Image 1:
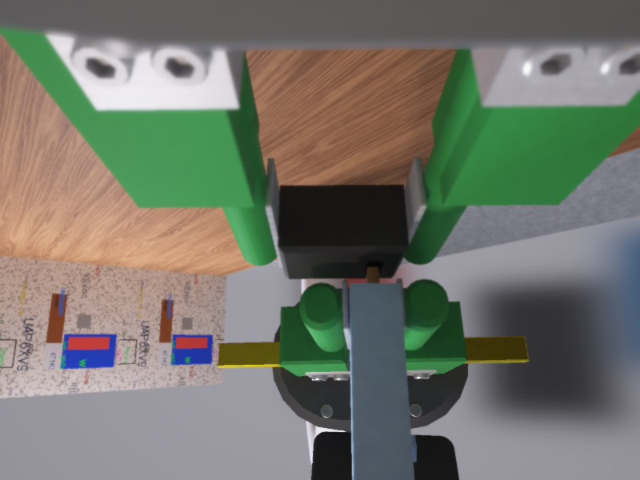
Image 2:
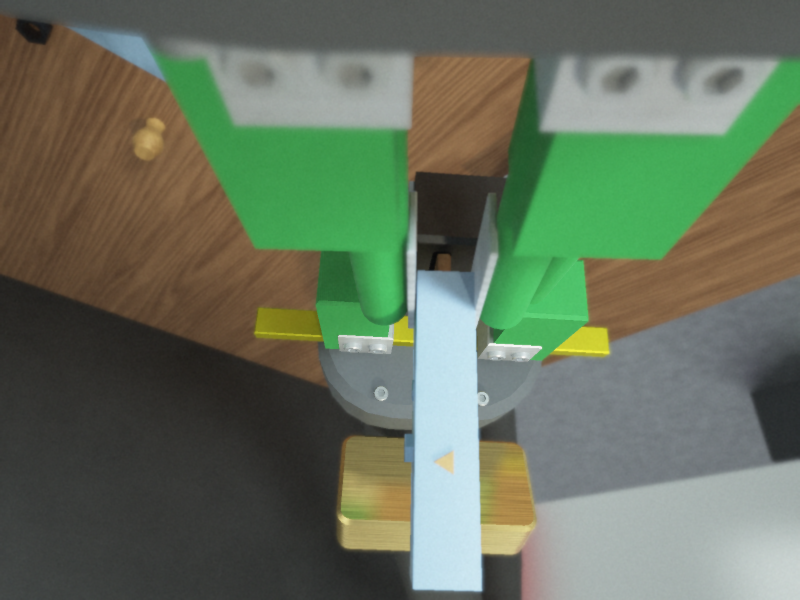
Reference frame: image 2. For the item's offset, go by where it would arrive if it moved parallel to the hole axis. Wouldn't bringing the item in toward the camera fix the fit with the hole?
No
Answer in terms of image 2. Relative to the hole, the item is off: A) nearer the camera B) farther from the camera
A
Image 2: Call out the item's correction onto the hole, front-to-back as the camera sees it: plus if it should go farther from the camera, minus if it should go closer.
+1.7 mm
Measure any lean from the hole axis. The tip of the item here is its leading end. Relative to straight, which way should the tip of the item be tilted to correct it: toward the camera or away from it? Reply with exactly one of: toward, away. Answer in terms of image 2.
away
